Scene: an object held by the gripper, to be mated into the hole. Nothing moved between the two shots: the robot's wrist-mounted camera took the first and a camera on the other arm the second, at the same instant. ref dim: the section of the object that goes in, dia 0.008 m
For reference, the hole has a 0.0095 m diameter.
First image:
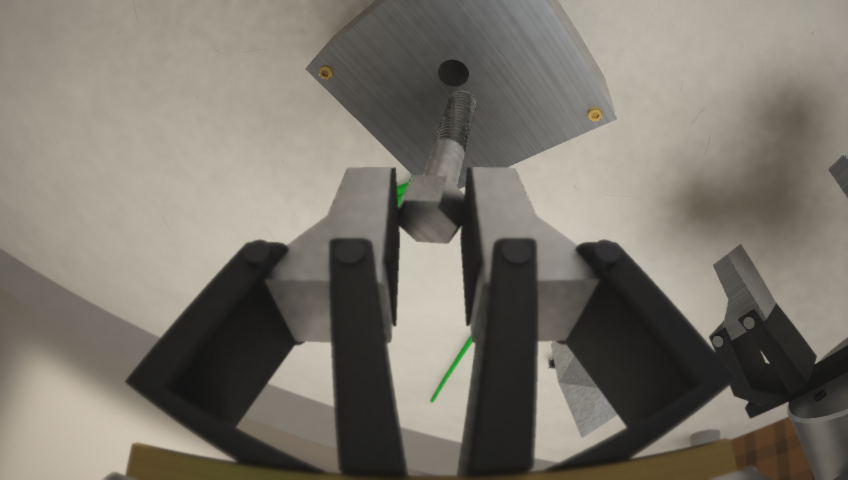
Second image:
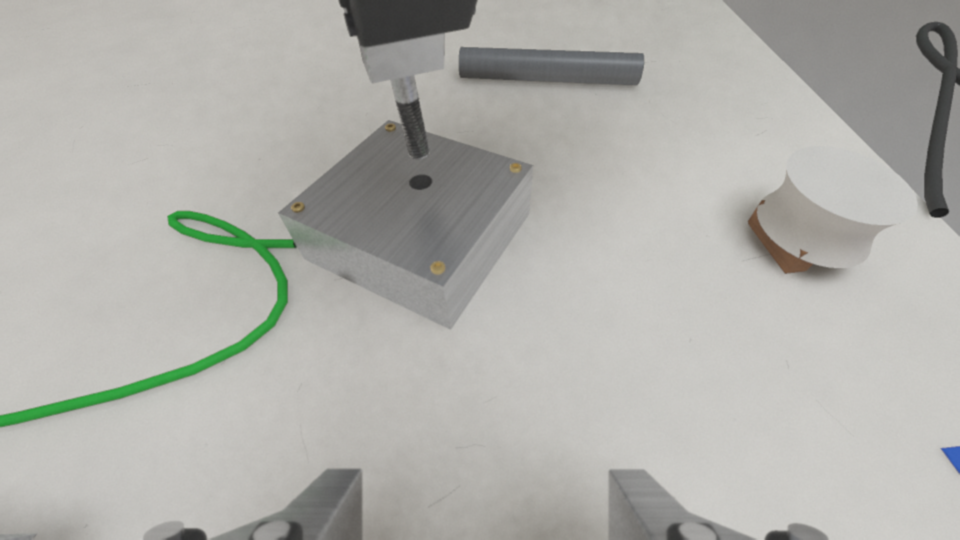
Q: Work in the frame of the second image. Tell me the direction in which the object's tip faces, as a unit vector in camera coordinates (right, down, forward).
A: [0.07, 0.64, 0.77]
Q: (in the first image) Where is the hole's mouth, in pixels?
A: (453, 73)
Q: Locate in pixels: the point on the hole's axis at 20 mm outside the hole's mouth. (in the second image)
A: (412, 139)
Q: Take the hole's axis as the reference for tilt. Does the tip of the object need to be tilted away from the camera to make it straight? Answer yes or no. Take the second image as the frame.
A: yes
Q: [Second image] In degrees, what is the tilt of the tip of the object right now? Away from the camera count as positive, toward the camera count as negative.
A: -2°
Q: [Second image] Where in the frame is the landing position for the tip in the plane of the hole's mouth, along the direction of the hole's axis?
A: (425, 189)
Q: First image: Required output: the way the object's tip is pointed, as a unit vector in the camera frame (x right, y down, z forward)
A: [0.23, -0.77, 0.60]
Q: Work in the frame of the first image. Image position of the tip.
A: (462, 102)
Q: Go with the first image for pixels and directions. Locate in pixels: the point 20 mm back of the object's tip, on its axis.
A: (449, 147)
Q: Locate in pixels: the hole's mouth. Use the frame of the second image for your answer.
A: (420, 182)
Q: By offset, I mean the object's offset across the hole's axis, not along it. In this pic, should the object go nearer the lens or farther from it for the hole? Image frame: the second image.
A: Farther
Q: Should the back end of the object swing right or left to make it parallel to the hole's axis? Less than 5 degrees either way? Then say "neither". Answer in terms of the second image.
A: neither
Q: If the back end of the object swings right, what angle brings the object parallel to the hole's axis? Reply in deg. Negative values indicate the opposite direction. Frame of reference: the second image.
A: +2
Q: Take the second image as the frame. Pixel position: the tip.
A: (419, 153)
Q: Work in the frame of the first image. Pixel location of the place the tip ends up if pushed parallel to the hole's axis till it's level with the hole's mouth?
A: (469, 73)
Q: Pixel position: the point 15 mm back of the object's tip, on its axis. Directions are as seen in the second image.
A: (410, 115)
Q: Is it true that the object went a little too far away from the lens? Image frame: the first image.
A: No
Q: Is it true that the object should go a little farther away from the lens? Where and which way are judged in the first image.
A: Yes
